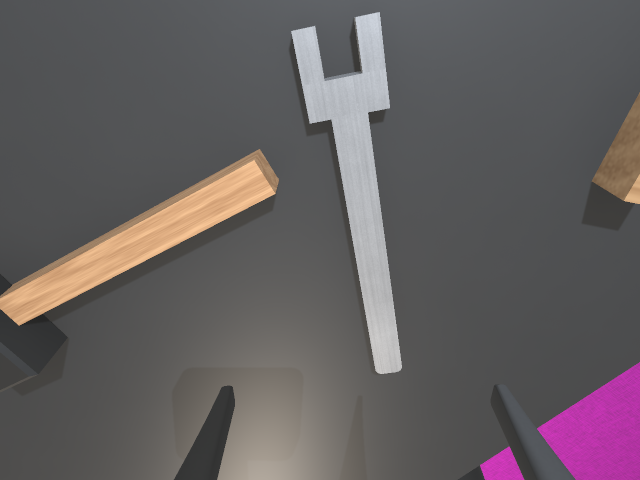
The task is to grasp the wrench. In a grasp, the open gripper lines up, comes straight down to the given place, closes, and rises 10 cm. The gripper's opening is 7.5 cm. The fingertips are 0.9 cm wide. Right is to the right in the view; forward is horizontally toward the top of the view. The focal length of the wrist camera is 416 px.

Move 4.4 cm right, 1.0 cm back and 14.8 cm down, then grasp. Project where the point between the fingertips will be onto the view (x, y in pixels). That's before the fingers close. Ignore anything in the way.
(414, 213)

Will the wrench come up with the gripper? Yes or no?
No

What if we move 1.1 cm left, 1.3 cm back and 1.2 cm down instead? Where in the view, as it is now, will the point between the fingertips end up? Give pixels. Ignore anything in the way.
(324, 391)

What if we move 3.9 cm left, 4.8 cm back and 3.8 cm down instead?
(258, 402)
